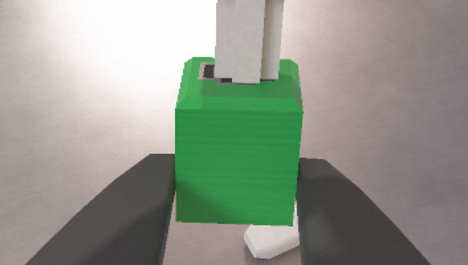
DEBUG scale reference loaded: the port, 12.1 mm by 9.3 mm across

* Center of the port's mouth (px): (236, 71)
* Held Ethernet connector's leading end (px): (246, 72)
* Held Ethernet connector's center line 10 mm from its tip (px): (249, 18)
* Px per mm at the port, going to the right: 5.4
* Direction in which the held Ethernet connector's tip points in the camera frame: [0.00, 0.81, 0.59]
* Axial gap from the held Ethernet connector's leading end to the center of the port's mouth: 0 mm
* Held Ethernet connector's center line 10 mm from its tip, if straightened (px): (248, 18)
